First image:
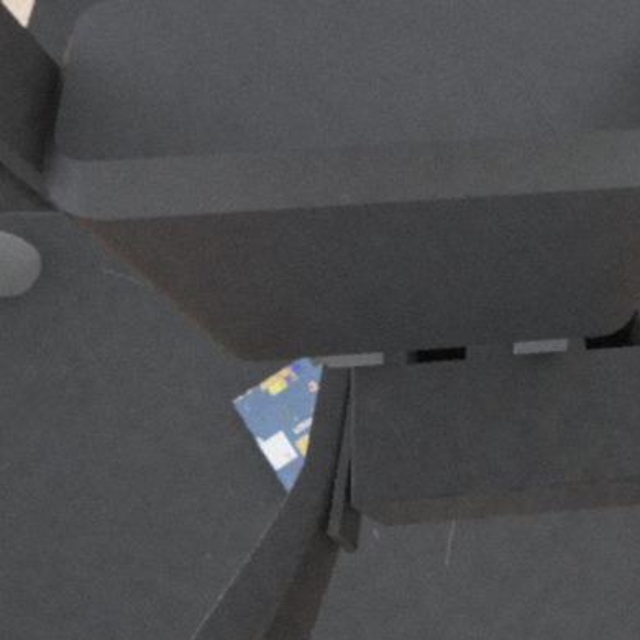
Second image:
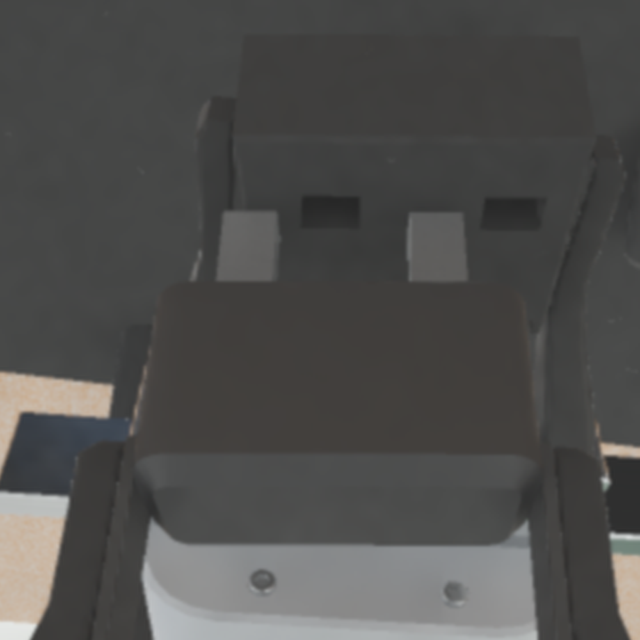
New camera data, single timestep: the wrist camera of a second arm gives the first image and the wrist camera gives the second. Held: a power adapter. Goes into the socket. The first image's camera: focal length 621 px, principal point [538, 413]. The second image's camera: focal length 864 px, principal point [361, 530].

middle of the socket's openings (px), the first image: [524, 336]
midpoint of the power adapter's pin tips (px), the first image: [448, 345]
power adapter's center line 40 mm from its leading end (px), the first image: [370, 72]
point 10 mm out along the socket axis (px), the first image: [523, 297]
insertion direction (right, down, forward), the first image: [-0.01, 0.31, 0.95]
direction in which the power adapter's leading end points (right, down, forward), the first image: [-0.02, 0.31, 0.95]
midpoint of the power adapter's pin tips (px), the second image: [343, 222]
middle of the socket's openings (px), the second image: [421, 213]
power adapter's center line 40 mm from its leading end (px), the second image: [338, 512]
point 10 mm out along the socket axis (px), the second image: [423, 275]
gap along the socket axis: 0.7 mm
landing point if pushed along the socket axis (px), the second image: [343, 218]
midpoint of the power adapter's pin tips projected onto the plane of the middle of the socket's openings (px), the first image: [449, 347]
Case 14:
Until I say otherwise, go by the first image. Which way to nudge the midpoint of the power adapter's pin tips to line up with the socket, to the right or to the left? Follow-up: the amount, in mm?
right, 9.4 mm
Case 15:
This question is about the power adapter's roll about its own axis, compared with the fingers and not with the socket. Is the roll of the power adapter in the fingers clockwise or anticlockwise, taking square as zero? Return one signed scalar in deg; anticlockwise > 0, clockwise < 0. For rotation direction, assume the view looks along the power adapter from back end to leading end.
0.0
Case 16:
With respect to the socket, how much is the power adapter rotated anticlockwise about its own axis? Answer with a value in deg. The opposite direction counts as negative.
0.0
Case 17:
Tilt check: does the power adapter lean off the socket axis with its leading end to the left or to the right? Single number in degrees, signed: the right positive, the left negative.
-0.5
